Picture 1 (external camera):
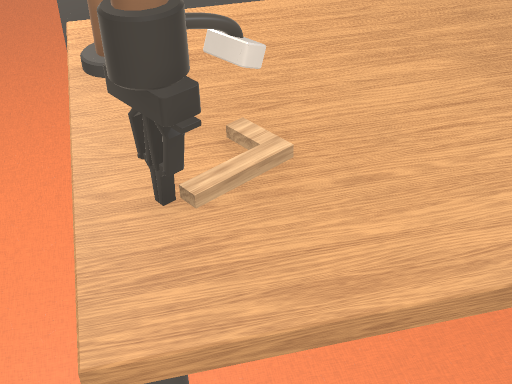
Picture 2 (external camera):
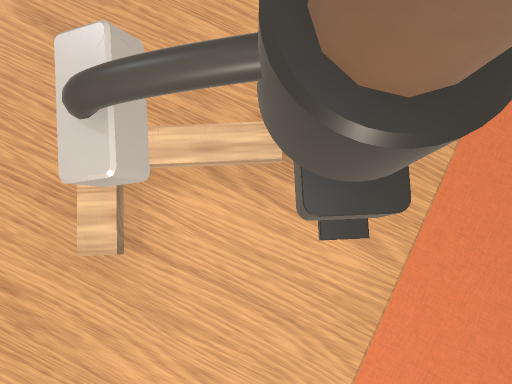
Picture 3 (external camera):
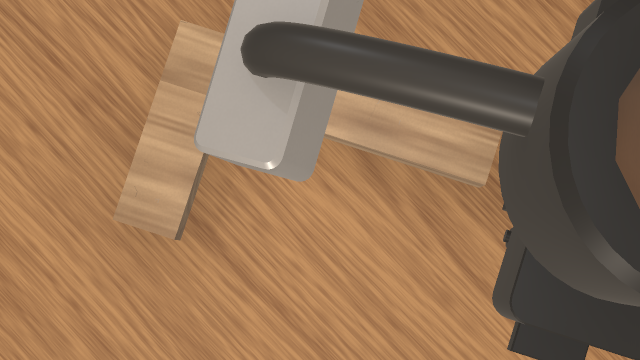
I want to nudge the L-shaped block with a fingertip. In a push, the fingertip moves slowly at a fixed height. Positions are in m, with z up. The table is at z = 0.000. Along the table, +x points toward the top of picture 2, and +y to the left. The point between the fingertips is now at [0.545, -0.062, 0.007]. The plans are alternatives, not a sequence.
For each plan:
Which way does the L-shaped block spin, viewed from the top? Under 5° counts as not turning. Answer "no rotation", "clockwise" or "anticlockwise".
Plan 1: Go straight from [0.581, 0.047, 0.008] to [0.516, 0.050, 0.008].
anticlockwise
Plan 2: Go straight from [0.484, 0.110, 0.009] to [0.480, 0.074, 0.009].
anticlockwise
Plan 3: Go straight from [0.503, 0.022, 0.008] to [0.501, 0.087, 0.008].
clockwise
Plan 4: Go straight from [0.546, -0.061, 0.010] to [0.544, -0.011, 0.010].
no rotation
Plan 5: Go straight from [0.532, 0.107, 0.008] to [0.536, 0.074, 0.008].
no rotation
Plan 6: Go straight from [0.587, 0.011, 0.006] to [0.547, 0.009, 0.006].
clockwise
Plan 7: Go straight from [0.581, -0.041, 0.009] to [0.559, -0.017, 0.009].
clockwise
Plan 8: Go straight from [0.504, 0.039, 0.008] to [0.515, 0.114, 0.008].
clockwise
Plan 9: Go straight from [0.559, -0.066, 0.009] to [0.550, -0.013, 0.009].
no rotation
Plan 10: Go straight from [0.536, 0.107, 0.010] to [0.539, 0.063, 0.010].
no rotation
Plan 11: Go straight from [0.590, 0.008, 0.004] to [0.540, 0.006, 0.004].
clockwise
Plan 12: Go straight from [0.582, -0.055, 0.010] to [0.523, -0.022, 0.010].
clockwise
